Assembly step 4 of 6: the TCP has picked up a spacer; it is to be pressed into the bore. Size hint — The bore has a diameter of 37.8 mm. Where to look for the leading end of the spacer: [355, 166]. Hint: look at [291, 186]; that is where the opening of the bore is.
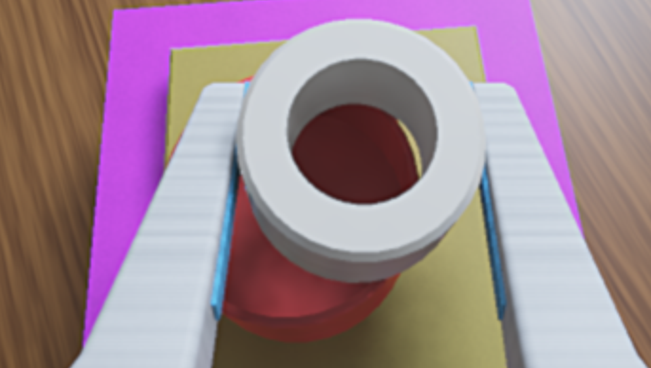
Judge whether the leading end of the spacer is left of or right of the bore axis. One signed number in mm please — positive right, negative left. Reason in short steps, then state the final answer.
Leading end at [355, 166], bore at [291, 186]
Gap along the axis ≈ 1.2 mm
Pushed straight in, it lands at [355, 168]
Its miss has a component of 66.2 px right
Scale that way ≈ 6.36 px/mm
Offset = 66.2 / 6.36 = 10.4 mm
Final answer: 10.4

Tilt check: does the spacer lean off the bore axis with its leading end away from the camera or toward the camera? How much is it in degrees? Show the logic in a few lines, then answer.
Leading end at [355, 166]
10 mm back along its center line: [359, 146]
If it were straight, that would be at [355, 146]
The difference has a component of 1.0 px toward the camera
At about 6.68 px/mm, that's 1.0 / 6.68 = 0.1 mm
Its top leans asin(0.1 / 10) = 1° that way, so its leading end points away from the camera
Final answer: 1 degree away

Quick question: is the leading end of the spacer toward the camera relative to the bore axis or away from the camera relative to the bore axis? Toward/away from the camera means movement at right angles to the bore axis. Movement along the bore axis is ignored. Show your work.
Leading end at [355, 166], bore at [291, 186]
Gap along the axis ≈ 1.2 mm
Pushed straight in, it lands at [355, 168]
Its miss has a component of 7.1 px away from the camera
Scale that way ≈ 6.28 px/mm
Offset = 7.1 / 6.28 = 1.1 mm
Final answer: Away

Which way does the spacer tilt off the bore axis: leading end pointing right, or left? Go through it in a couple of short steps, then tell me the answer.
Leading end at [355, 166]
10 mm back along its center line: [359, 146]
If it were straight, that would be at [355, 146]
The difference has a component of 3.9 px right
At about 6.85 px/mm, that's 3.9 / 6.85 = 0.6 mm
Its top leans asin(0.6 / 10) = 3° that way, so its leading end points left
Final answer: Left

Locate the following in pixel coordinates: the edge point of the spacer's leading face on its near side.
[374, 280]

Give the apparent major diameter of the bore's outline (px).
247

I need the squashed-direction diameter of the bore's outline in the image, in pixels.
235

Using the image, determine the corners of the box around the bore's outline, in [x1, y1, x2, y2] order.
[170, 74, 411, 316]

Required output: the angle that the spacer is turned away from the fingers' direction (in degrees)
70
